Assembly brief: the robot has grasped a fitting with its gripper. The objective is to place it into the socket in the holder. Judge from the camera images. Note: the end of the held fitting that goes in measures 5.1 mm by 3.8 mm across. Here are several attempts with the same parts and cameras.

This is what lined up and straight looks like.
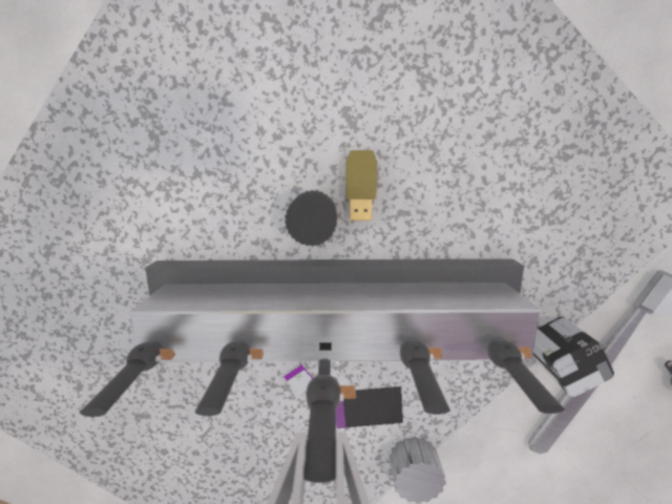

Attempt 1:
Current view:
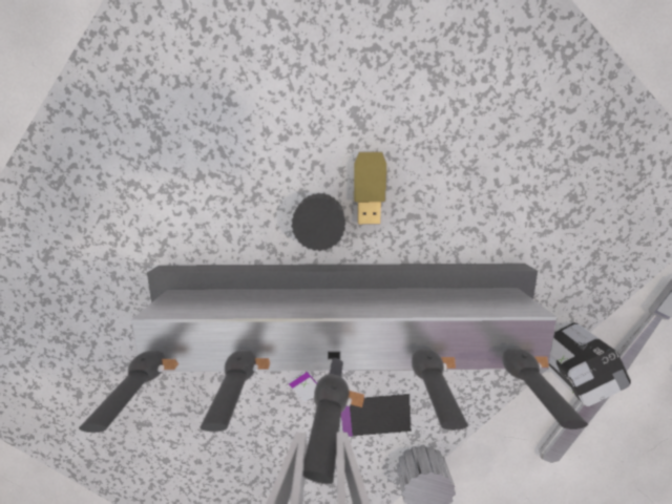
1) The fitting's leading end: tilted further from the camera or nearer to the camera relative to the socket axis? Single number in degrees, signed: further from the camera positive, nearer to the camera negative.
-0.1
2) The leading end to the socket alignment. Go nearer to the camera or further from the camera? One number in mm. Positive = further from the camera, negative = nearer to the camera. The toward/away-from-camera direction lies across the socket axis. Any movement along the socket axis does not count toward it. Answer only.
0.9
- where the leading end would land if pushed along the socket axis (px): x=337, y=353

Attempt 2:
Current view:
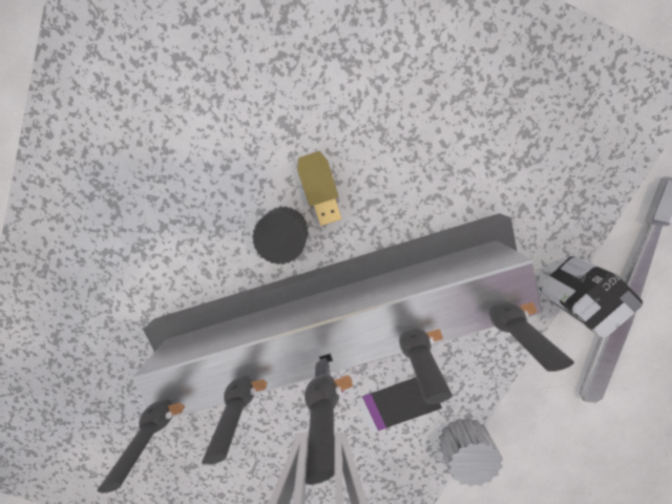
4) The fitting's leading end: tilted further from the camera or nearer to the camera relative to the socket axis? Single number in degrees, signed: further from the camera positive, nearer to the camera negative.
0.3
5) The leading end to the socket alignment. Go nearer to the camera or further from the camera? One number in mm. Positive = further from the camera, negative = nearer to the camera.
3.2
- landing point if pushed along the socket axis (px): x=323, y=352

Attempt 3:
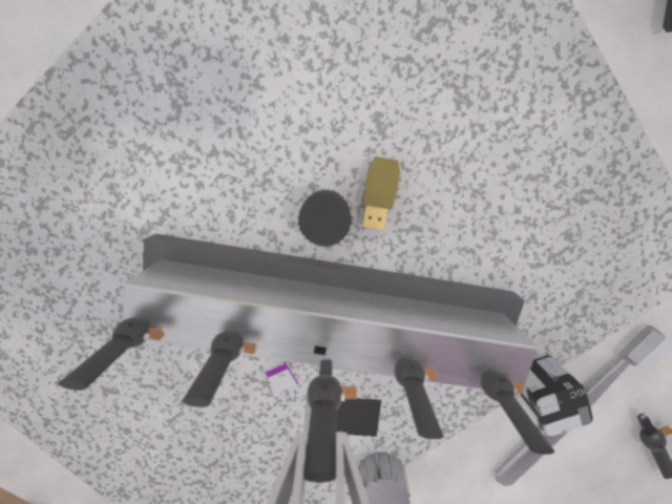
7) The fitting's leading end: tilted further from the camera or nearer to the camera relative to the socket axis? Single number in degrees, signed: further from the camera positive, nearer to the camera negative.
0.1
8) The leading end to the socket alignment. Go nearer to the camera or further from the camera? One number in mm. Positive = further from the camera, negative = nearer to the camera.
-0.3
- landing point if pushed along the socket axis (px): x=326, y=351

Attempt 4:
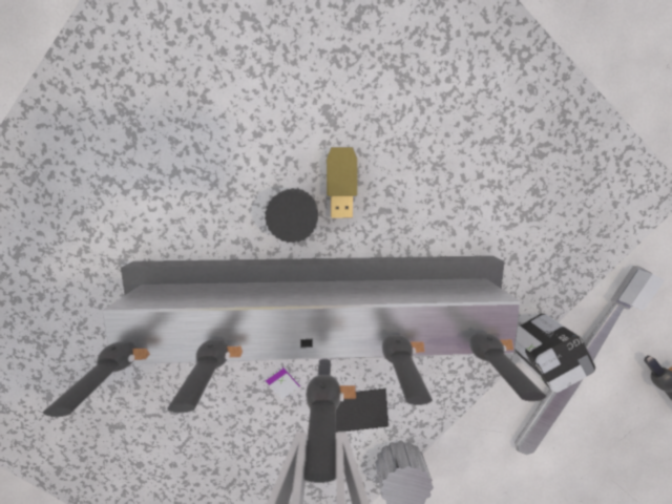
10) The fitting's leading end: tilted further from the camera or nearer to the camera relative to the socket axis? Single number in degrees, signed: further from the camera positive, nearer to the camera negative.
-2.5
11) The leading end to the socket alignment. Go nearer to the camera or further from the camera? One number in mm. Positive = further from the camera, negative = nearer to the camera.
-3.4
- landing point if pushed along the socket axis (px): x=324, y=350
